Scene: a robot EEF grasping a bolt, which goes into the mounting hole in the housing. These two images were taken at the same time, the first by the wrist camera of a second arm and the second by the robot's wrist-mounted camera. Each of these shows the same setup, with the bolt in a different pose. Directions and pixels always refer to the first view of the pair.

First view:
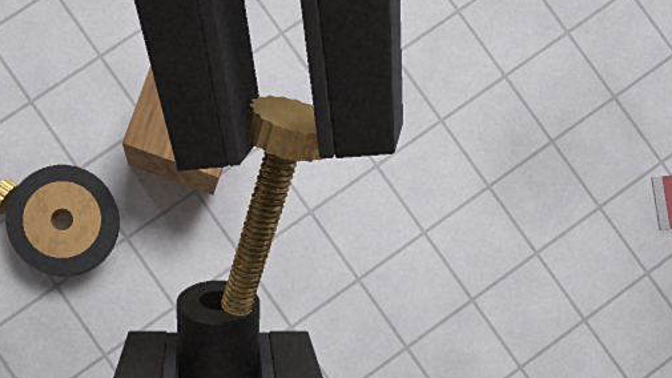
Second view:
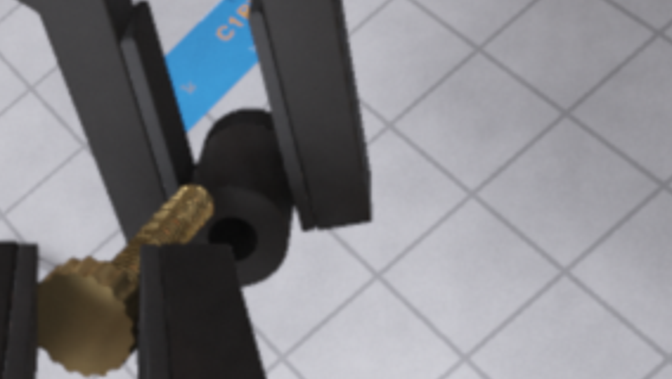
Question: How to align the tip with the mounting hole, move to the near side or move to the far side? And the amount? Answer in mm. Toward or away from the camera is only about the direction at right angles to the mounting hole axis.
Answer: far side, 8.2 mm
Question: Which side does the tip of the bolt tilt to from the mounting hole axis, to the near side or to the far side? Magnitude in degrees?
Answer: far side, 4°
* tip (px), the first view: (235, 307)
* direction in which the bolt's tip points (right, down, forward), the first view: [-0.22, 0.80, 0.56]

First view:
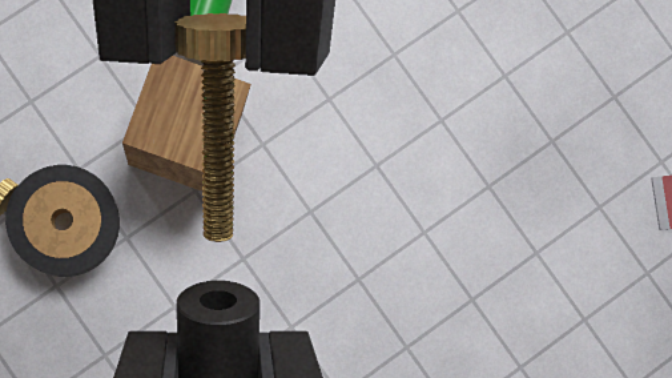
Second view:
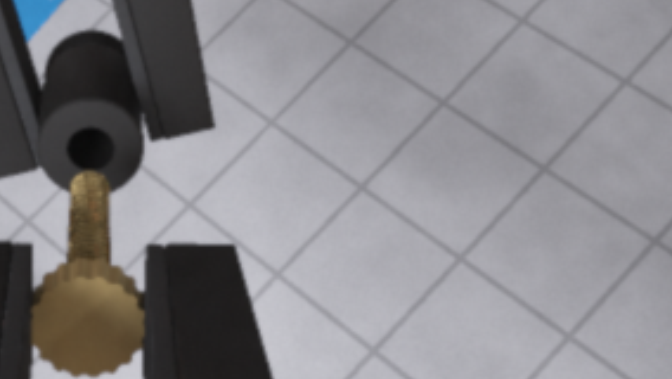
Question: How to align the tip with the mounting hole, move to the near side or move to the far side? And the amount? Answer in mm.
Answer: 0.0 mm
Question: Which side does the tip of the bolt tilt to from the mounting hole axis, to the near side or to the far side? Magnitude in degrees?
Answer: 0°
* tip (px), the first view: (218, 235)
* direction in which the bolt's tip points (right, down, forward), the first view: [0.00, 0.86, 0.50]

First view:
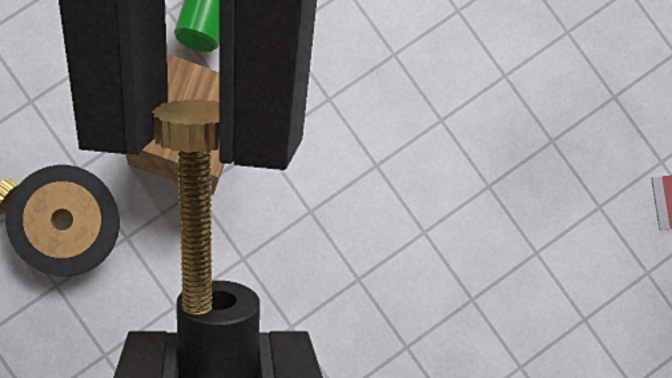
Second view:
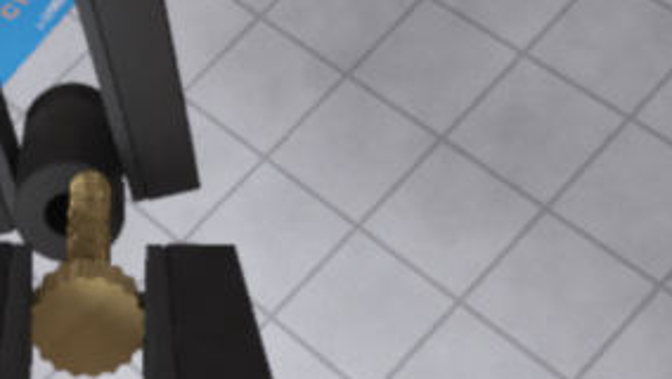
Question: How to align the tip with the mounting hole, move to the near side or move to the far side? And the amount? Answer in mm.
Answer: far side, 3.5 mm
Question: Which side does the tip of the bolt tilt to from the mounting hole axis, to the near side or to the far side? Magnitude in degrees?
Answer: 0°
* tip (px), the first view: (197, 307)
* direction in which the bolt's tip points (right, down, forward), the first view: [0.00, 0.86, 0.50]
